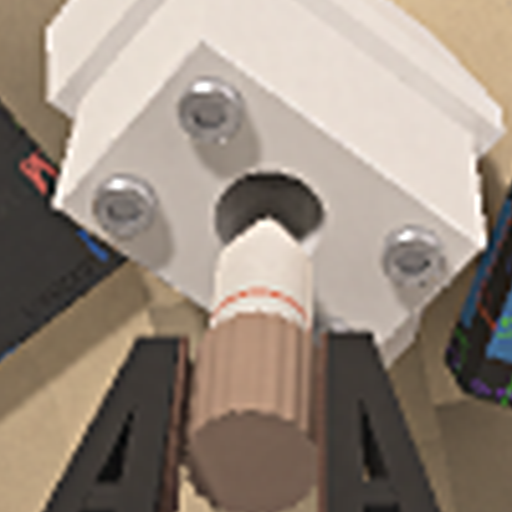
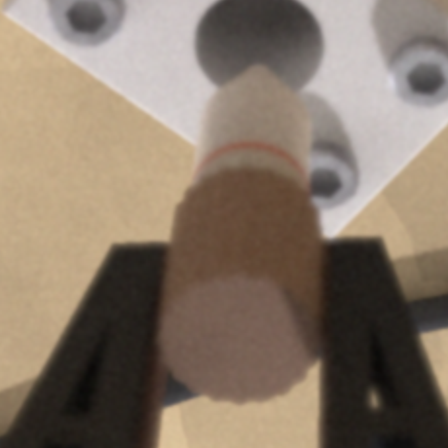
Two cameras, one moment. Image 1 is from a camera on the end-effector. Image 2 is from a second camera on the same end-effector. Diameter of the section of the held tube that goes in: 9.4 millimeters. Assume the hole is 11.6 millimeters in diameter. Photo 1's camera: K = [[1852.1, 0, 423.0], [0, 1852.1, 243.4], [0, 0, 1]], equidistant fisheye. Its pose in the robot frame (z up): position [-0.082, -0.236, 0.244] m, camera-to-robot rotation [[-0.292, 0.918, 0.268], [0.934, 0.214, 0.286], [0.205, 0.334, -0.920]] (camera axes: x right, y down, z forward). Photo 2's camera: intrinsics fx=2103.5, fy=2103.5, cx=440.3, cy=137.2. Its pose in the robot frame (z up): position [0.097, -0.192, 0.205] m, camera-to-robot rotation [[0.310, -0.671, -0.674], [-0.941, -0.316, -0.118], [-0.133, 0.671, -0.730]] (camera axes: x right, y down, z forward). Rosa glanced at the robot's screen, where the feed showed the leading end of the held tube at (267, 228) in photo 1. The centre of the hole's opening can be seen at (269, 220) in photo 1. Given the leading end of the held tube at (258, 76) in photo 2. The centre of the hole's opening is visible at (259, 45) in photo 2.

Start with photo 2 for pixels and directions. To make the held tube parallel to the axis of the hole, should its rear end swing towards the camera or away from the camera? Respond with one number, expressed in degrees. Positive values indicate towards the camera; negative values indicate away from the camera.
0

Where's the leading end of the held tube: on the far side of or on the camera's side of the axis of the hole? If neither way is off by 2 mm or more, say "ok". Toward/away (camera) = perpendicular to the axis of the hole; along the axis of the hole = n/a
ok
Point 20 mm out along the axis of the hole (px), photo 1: (262, 328)
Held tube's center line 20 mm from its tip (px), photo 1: (259, 340)
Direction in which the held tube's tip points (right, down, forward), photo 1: [-0.04, -0.52, 0.85]
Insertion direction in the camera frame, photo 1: [-0.04, -0.52, 0.85]
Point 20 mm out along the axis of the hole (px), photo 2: (250, 164)
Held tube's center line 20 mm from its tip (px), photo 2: (249, 201)
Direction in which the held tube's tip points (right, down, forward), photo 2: [-0.04, -0.52, 0.85]
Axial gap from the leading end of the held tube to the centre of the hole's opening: 3.6 mm
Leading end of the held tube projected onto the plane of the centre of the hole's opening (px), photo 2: (260, 56)
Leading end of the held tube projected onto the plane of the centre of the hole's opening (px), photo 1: (268, 210)
